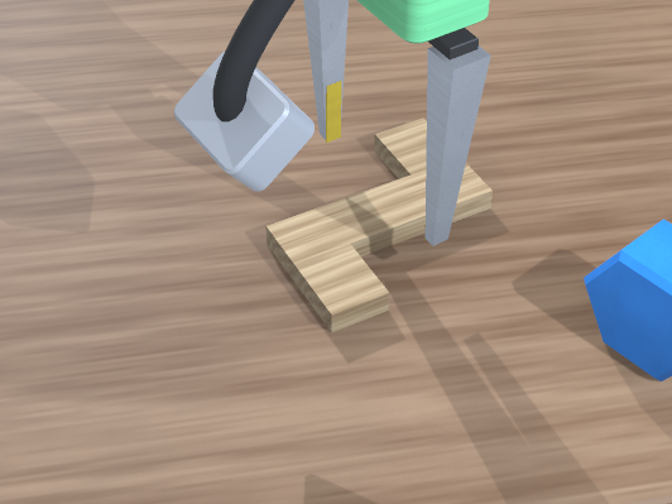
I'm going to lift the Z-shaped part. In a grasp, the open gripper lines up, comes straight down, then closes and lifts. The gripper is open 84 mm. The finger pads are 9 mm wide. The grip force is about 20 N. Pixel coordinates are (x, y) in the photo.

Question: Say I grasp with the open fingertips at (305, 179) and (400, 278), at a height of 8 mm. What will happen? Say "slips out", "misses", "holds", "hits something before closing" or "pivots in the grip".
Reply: holds
